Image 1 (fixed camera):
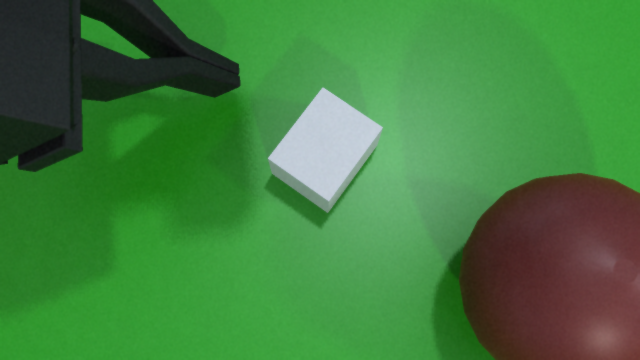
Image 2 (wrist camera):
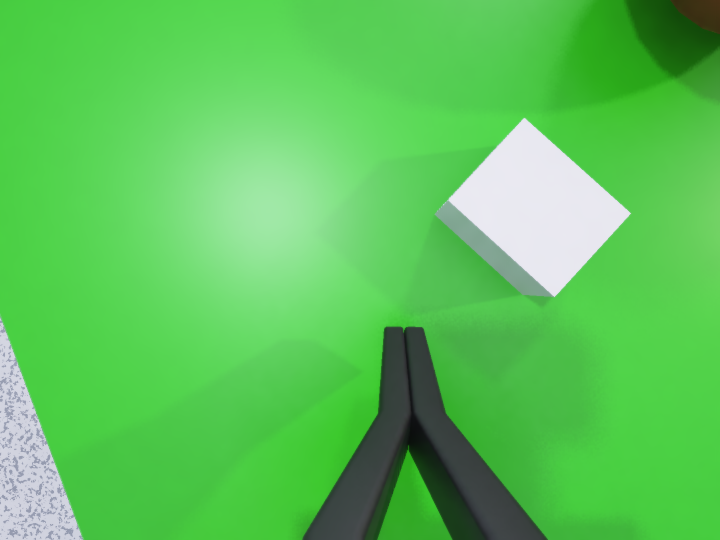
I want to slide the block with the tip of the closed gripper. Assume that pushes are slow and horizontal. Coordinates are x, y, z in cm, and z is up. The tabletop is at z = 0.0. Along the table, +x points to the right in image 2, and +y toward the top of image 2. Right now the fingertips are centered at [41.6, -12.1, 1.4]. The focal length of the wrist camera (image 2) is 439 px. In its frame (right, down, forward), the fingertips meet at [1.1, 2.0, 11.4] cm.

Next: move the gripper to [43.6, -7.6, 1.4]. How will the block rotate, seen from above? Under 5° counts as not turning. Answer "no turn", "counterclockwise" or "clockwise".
clockwise

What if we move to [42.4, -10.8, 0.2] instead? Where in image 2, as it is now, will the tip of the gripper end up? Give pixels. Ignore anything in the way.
[426, 297]

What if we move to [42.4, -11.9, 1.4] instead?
[432, 343]
